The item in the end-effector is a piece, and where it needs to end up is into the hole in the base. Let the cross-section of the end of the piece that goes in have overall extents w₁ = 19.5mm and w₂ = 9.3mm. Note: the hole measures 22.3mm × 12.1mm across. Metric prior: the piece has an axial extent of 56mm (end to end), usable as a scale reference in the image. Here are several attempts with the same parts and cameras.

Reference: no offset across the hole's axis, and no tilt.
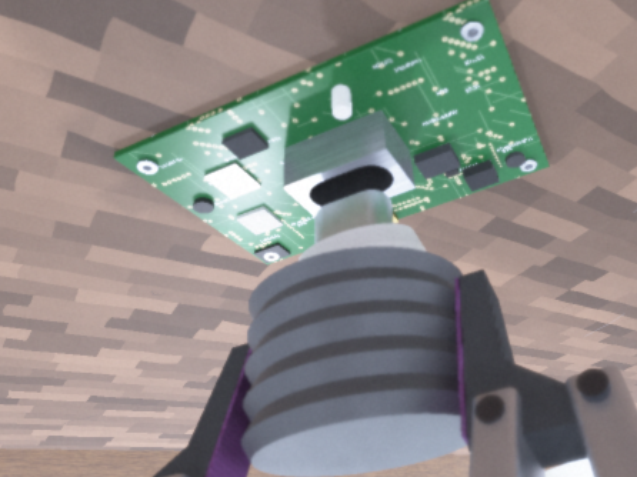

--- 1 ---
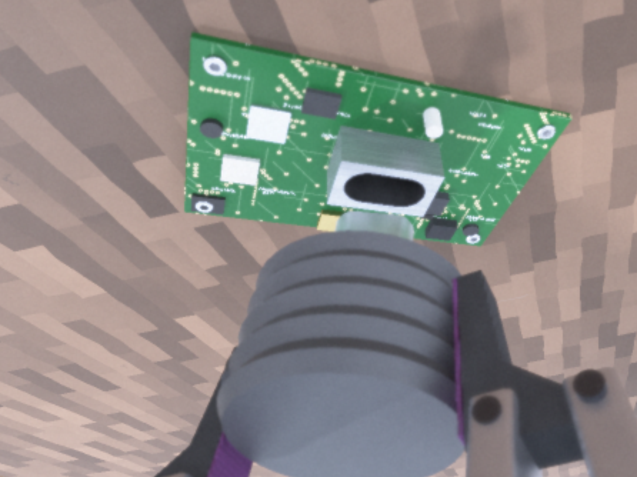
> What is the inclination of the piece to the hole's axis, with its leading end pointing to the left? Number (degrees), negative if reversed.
-8

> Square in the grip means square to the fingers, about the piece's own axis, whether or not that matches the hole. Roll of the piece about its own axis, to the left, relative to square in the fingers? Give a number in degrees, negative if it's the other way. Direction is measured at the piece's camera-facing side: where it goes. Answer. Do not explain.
-29

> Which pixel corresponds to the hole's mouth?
(385, 190)

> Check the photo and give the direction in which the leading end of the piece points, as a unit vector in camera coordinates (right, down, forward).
[0.01, -0.66, 0.75]

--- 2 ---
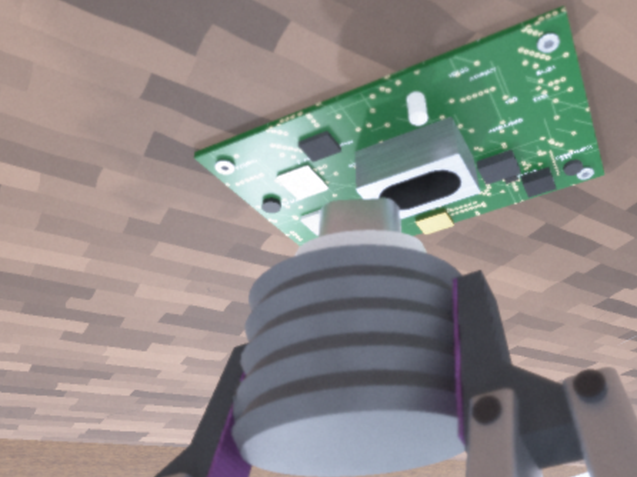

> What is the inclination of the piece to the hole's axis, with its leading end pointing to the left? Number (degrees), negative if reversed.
-1

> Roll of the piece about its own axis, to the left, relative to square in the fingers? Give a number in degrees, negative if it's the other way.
-23

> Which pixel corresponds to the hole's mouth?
(419, 191)

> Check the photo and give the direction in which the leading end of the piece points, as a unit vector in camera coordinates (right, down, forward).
[-0.09, -0.79, 0.61]

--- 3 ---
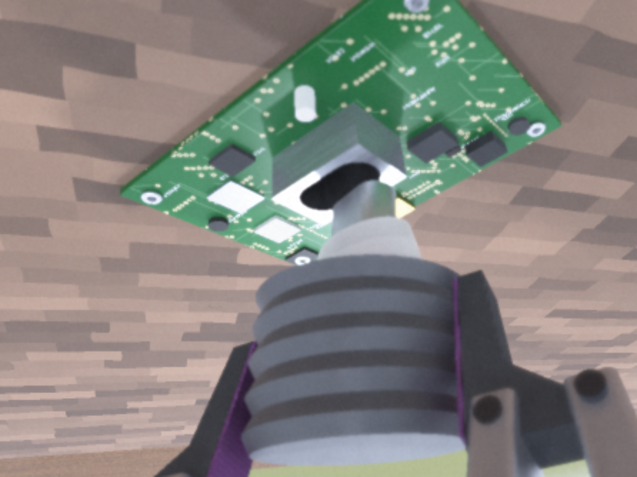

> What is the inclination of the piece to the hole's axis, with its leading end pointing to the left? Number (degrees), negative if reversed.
-5

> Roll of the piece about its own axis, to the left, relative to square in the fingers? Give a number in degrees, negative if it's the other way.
29

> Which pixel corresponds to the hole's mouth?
(339, 187)

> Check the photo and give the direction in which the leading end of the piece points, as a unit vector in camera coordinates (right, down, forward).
[-0.06, -0.87, 0.49]

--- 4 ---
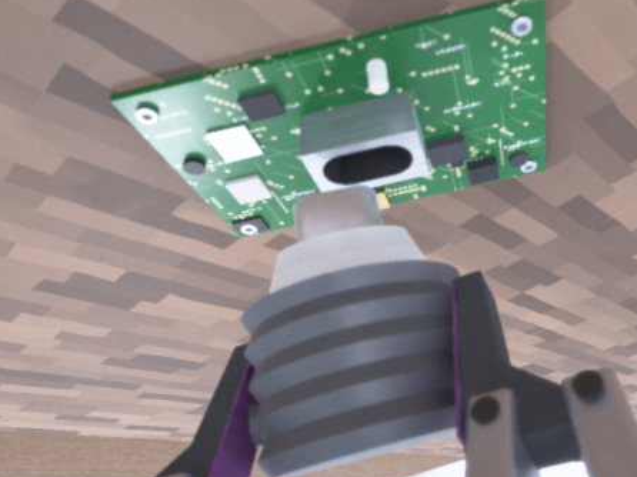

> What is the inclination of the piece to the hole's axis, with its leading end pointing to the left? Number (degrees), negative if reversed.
6

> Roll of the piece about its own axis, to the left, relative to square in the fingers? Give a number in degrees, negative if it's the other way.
-23

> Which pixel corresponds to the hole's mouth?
(368, 165)

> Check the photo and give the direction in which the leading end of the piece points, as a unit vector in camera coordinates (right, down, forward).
[-0.24, -0.89, 0.39]

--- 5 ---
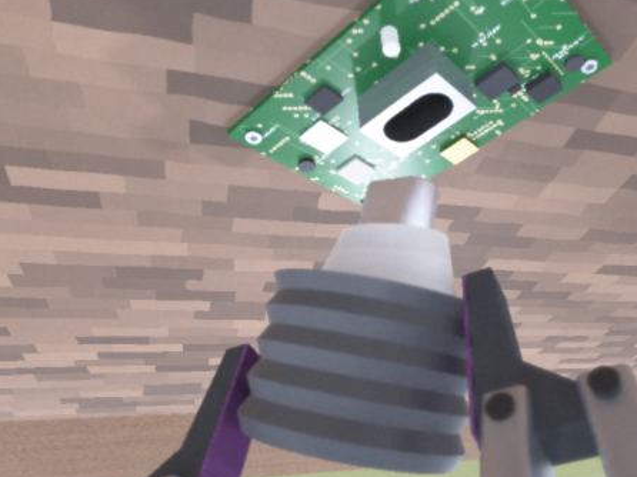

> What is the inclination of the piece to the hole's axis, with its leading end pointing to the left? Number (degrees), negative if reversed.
-19

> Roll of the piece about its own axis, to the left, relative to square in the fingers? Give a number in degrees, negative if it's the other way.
20

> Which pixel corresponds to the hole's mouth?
(417, 118)

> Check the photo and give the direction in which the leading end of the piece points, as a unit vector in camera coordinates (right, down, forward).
[0.18, -0.94, 0.29]
